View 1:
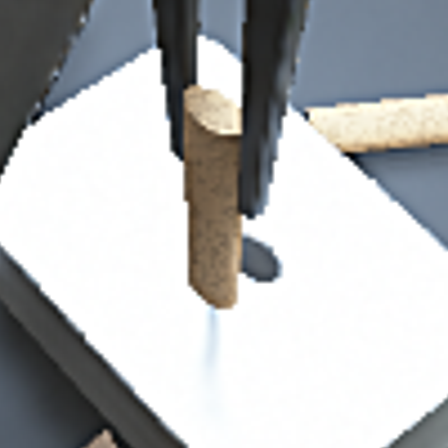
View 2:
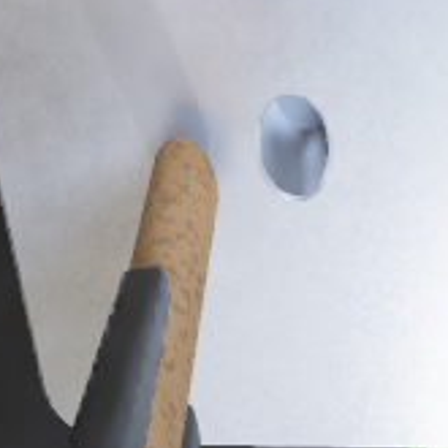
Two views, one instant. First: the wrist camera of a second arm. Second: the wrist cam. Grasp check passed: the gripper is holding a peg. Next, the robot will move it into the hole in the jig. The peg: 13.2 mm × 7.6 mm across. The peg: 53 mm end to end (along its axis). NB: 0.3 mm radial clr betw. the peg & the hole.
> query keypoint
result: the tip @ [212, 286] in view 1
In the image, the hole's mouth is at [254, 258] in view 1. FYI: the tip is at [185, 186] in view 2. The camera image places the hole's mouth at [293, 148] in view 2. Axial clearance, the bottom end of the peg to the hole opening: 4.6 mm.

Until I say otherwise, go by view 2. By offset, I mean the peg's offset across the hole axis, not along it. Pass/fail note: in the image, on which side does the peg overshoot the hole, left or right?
Left
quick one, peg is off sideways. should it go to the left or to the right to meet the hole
to the right
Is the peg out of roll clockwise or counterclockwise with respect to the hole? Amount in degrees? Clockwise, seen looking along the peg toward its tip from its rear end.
3 degrees counterclockwise
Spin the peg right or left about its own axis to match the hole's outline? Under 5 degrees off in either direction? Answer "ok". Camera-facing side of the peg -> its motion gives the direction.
ok
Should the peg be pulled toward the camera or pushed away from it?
pulled
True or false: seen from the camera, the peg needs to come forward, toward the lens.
True
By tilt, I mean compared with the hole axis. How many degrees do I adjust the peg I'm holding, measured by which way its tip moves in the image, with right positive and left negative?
2°
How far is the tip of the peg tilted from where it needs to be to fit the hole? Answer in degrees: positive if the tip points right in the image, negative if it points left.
-2°
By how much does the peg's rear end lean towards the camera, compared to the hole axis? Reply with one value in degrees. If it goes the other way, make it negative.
1
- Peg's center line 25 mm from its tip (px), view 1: [213, 209]
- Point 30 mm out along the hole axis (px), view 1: [253, 169]
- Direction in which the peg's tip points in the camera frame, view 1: [-0.06, 0.53, 0.85]
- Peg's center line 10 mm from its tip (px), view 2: [176, 232]
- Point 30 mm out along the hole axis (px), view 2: [270, 298]
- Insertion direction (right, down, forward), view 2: [0.14, -0.60, 0.79]
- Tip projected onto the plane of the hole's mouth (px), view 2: [191, 166]
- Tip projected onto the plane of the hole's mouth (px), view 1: [212, 298]
